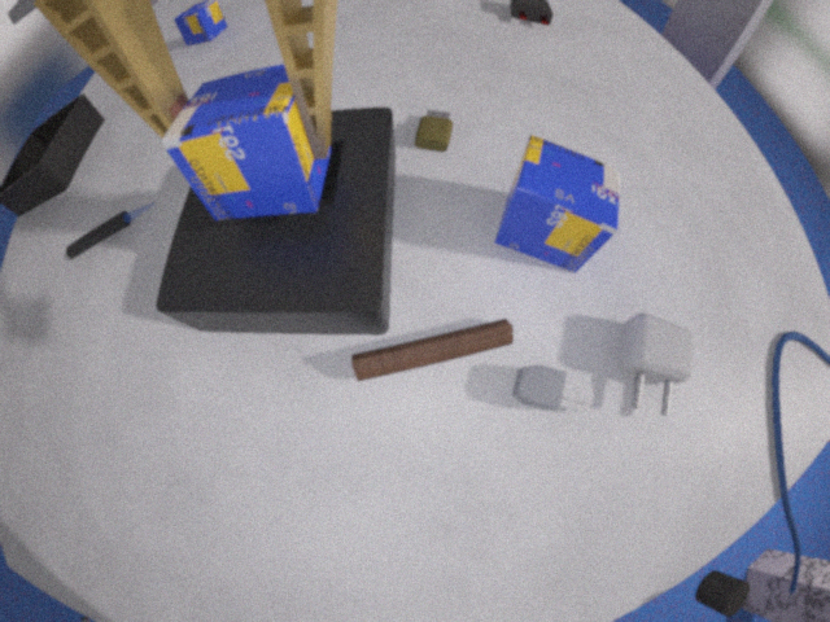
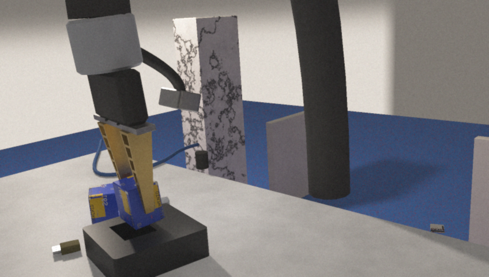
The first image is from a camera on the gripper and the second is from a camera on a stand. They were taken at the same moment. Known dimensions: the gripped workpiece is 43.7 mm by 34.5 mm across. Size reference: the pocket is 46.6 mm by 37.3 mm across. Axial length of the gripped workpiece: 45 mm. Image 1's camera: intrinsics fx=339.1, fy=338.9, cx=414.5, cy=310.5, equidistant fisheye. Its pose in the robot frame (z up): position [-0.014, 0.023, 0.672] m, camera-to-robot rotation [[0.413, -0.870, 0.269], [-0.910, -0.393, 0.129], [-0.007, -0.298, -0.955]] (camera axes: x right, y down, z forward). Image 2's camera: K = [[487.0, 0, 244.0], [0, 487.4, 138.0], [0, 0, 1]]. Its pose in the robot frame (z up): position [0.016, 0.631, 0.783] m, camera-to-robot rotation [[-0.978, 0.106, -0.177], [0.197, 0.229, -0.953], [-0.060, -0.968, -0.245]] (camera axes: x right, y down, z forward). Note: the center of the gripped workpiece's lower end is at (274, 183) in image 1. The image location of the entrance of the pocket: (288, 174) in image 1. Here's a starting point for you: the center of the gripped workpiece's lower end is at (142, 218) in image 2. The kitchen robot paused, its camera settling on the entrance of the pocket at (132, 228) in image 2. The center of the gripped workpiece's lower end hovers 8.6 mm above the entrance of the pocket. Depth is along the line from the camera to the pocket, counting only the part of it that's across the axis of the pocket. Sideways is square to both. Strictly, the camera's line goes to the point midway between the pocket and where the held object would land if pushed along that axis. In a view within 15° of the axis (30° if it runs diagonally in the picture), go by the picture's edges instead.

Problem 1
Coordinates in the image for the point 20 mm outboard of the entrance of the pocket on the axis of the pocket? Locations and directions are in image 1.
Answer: (274, 143)
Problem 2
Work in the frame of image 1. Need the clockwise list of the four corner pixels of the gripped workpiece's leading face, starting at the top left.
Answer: (241, 162), (328, 152), (315, 211), (219, 219)
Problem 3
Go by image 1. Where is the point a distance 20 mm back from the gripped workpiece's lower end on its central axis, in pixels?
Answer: (257, 148)
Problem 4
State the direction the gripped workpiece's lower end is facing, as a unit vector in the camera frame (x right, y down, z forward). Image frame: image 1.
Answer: [0.00, 0.38, 0.93]
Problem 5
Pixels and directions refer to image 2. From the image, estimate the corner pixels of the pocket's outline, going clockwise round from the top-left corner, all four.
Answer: (108, 227), (139, 217), (157, 230), (124, 240)
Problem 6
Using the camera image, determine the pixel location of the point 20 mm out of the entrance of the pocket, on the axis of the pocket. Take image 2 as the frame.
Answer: (130, 211)
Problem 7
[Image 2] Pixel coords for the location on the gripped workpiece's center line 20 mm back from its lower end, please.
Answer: (138, 202)
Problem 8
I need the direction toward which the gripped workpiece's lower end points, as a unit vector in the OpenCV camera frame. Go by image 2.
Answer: [0.13, 0.95, 0.28]
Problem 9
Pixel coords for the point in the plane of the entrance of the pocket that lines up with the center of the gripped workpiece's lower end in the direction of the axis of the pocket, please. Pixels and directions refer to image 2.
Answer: (143, 225)
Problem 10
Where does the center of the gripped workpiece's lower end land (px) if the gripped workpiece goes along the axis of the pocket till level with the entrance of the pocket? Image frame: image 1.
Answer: (280, 195)
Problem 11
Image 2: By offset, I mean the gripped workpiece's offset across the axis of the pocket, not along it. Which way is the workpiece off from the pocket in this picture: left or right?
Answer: right
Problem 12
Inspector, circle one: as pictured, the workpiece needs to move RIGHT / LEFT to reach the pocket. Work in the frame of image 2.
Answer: Left
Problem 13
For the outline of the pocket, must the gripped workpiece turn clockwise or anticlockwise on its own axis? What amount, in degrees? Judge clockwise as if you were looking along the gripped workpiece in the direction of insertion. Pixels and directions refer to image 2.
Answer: 0°
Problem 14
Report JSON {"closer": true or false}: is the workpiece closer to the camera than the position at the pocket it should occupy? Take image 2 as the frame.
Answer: {"closer": false}
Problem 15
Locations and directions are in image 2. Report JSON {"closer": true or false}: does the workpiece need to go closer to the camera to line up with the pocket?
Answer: {"closer": true}
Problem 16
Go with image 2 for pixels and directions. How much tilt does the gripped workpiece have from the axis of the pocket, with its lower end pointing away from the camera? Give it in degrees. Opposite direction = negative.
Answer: +1
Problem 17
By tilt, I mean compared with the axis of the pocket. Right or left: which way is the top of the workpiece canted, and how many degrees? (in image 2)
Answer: Left, 5 degrees
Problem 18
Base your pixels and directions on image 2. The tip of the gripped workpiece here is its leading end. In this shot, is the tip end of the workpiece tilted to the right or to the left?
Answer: It's tilted to the right.
